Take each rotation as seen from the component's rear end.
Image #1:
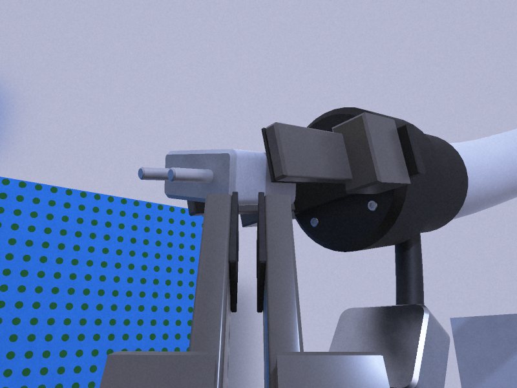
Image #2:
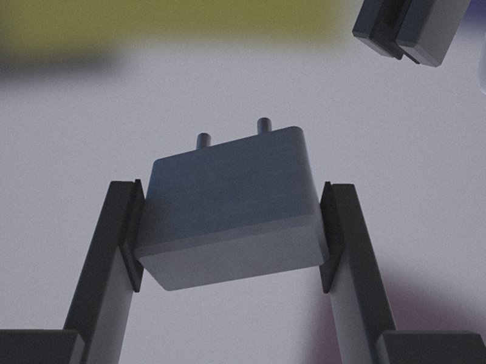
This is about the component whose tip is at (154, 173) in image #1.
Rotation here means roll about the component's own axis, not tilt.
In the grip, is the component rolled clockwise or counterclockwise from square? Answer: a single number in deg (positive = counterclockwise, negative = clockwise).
+19
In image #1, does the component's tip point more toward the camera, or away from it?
toward
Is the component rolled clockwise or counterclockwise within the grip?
counterclockwise
